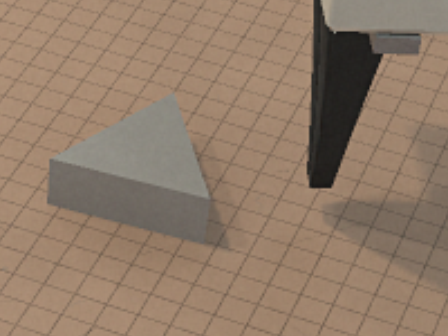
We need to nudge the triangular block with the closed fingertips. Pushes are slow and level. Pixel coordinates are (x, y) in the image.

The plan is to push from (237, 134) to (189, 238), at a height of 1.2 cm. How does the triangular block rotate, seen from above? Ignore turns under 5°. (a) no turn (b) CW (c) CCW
b
